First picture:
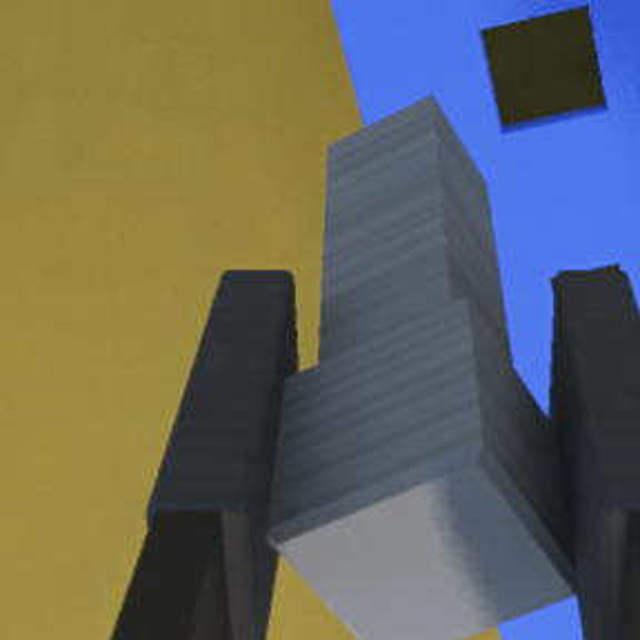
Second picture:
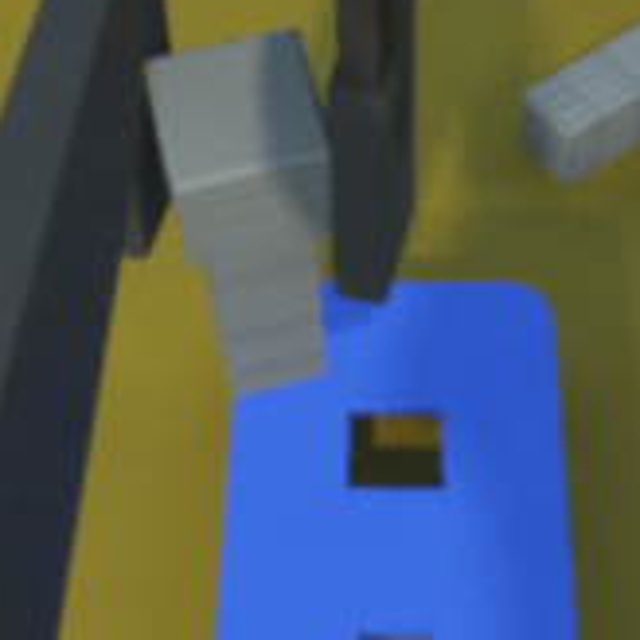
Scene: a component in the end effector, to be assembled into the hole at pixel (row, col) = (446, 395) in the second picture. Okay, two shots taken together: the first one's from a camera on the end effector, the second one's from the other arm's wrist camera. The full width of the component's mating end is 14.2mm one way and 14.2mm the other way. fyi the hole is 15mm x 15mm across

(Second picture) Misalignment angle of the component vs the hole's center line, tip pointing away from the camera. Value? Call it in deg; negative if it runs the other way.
10
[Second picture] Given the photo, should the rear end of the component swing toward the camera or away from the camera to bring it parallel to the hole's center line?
Away
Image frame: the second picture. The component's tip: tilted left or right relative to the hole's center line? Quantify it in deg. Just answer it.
Right, 1 degree
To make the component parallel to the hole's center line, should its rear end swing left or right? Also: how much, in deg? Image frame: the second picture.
Right, 1 degree
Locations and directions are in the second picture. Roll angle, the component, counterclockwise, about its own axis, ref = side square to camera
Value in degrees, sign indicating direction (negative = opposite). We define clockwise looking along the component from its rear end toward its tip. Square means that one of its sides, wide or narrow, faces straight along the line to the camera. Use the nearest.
7
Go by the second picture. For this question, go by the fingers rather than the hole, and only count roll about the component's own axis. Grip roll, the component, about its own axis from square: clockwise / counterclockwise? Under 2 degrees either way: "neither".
Counterclockwise
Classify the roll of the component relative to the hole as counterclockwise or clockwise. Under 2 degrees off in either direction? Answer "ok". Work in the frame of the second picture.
Counterclockwise
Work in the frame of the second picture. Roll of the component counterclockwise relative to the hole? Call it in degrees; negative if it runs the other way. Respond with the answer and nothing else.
16
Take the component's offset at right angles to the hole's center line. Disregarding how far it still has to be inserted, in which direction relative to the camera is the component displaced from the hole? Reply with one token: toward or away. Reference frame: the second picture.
away
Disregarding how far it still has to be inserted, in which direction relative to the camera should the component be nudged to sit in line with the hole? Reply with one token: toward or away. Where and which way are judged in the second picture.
toward
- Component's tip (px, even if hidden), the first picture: [408, 160]
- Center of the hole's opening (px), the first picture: [544, 70]
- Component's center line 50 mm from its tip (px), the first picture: [423, 449]
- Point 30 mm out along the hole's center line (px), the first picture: [566, 147]
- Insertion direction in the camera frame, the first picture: [0.00, -0.44, 0.90]
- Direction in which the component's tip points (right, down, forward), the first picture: [-0.04, -0.58, 0.81]
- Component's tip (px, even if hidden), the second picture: [269, 347]
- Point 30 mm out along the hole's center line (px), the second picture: [395, 328]
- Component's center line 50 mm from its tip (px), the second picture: [245, 165]
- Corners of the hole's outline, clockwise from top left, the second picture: [349, 406], [442, 406], [444, 487], [347, 487]
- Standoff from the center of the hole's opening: 0.0247 m
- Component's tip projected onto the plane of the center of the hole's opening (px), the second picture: [276, 442]
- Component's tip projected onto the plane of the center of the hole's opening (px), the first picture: [410, 96]
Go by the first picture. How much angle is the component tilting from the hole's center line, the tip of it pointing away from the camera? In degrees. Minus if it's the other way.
-10
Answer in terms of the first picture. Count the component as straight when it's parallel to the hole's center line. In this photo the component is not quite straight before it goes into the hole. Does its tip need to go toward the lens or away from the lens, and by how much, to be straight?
Away from the lens, 10°
